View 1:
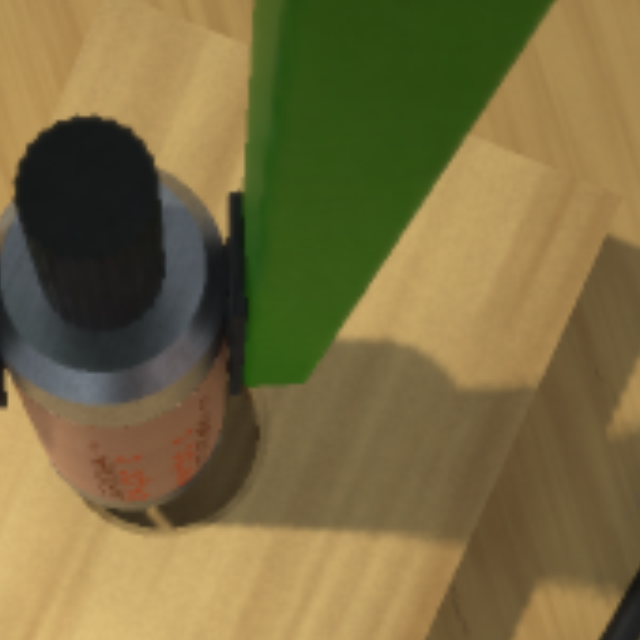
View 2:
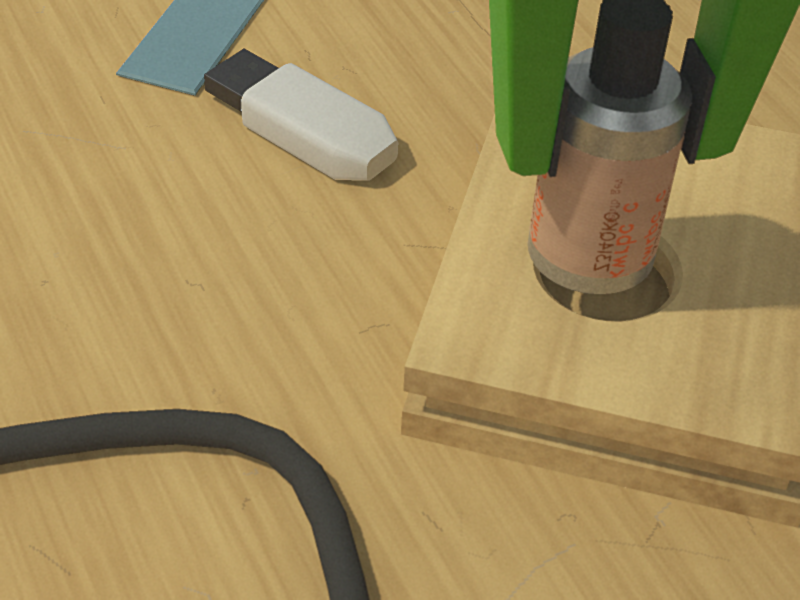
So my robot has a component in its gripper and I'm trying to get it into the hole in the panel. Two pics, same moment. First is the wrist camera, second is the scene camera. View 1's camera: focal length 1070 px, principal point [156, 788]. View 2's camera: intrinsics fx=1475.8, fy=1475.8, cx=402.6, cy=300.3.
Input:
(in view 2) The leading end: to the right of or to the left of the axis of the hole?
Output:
Left
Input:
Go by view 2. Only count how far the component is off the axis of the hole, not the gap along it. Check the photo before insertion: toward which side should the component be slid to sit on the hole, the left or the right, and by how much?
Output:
The right, 3.3 mm
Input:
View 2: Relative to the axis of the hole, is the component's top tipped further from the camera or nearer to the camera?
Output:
Further
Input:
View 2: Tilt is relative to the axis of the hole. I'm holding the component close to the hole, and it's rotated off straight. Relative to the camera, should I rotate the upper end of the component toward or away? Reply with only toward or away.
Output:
toward
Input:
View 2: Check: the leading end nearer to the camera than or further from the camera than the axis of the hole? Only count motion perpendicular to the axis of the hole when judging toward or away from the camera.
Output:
Nearer
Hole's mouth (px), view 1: [163, 430]
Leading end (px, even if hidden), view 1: [132, 424]
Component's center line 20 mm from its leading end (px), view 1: [118, 355]
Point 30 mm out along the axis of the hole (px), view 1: [144, 330]
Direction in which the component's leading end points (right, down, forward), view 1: [0.05, 0.01, 1.00]
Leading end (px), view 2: [589, 258]
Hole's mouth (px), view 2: [607, 266]
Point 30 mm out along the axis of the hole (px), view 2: [634, 131]
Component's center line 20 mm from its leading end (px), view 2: [606, 166]
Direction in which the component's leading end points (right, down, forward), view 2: [-0.05, 0.71, 0.70]
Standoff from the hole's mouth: 2.4 mm
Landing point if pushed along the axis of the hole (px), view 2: [587, 268]
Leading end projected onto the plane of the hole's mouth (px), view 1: [133, 430]
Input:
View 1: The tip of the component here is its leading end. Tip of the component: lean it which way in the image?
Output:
Right
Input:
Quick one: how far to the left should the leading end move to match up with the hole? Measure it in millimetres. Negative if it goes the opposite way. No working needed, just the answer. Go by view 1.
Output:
-3.4
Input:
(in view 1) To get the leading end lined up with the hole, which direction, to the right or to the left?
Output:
Right
